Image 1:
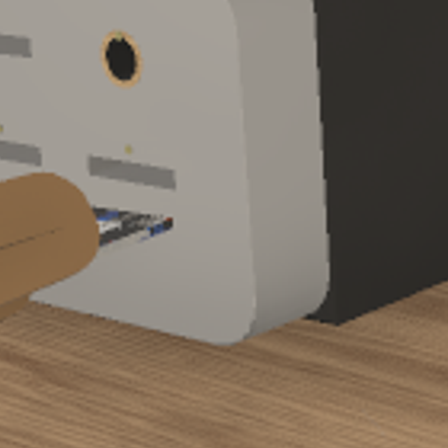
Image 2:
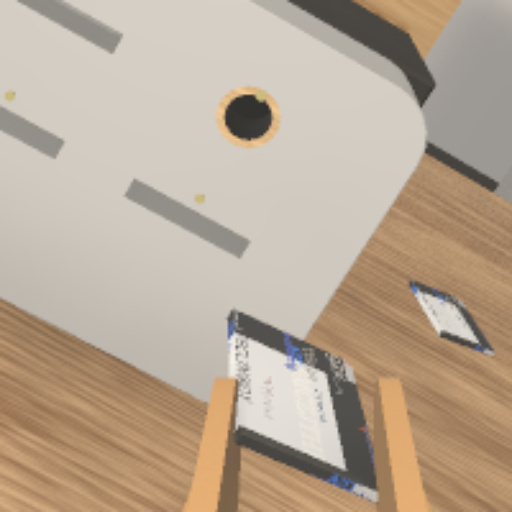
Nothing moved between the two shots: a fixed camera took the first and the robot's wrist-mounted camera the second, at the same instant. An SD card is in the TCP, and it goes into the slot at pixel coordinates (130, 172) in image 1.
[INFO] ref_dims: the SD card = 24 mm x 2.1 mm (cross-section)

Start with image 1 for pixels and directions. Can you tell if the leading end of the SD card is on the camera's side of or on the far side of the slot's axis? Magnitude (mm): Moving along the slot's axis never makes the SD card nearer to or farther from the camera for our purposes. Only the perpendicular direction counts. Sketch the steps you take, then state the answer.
Image 1: leading end at [125, 215], slot at [130, 172]
Image 2: leading end at [289, 339], slot at [187, 218]
Let g be the gap along the axis, d the offset away from image 1's camera, and s the offset downward in image 1
s ≈ 8.1 mm
In image 1 it looks 3.7 mm out along the axis: 0.75 g + 0.66 d - 0.01 s = 3.7
In image 2 it looks 23.4 mm across the axis (right is positive): -0.99 d + 0.14 s = 23.4
Solving: g = 24.8 mm, d = -22.5 mm
Answer: Camera's side, 22.5 mm
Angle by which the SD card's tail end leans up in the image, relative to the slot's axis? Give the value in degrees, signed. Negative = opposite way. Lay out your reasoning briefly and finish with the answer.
Leading end at [125, 215]
10 mm back along its center line: [93, 228]
If it were straight, that would be at [88, 228]
The difference has a component of 1.7 px down in the image
At about 5.12 px/mm, that's 1.7 / 5.12 = 0.3 mm
Its tail end leans asin(0.3 / 10) = 2° that way, so its leading end points up in the image
Answer: -2
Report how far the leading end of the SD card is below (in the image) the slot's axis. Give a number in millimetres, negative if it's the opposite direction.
8.1
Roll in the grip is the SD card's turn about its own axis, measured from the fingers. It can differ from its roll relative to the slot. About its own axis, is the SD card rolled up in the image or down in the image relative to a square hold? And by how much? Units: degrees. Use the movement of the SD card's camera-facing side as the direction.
Down, 31°
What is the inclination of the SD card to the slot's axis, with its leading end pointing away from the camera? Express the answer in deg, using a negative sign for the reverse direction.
7
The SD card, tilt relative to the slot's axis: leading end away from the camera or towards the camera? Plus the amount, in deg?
Away, 7°
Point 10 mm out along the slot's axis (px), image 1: [96, 183]
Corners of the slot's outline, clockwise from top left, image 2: [134, 178], [250, 241], [240, 258], [123, 196]
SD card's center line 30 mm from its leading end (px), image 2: [308, 459]
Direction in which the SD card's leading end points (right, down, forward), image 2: [-0.11, -0.29, 0.95]
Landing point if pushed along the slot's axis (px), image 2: [292, 274]
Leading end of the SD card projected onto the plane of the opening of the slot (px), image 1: [212, 186]
